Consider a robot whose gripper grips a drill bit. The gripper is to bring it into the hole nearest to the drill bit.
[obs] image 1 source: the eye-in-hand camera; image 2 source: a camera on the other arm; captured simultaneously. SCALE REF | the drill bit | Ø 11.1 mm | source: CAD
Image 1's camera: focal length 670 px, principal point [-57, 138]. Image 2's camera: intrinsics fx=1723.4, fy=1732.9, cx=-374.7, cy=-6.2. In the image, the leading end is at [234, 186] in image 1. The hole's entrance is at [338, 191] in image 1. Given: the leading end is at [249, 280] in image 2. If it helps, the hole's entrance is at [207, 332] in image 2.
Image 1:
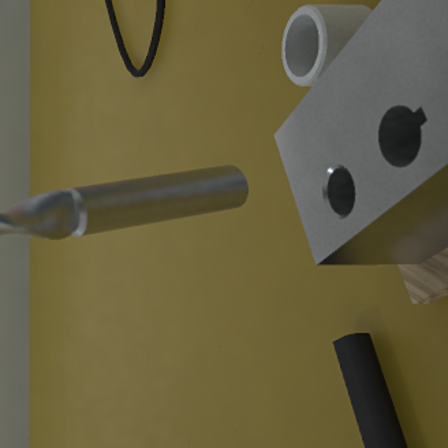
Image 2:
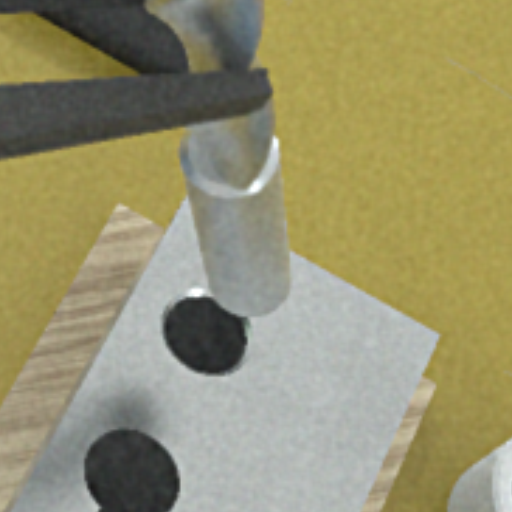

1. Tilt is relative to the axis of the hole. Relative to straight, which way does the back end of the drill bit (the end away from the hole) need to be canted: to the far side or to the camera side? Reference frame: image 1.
Far side

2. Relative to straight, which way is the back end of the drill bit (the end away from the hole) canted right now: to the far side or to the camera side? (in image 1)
Camera side

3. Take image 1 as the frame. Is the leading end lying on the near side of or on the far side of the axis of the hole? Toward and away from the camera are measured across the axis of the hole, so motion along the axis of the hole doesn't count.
Near side

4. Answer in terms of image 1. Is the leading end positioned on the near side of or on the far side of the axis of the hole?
Near side

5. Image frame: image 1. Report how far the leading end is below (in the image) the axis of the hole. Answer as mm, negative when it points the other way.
-1.7

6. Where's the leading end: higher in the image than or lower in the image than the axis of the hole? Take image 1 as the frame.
Higher

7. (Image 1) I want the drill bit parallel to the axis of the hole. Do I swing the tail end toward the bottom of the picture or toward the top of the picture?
Up

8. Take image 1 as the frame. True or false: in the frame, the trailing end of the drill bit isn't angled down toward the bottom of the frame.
False
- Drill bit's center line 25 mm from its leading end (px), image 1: [154, 199]
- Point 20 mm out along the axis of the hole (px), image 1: [262, 192]
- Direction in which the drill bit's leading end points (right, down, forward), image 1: [0.93, -0.10, 0.36]
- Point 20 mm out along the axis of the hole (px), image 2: [247, 281]
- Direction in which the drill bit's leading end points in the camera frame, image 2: [0.35, 0.45, 0.82]
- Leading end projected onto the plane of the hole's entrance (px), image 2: [189, 355]
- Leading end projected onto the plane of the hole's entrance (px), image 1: [349, 185]
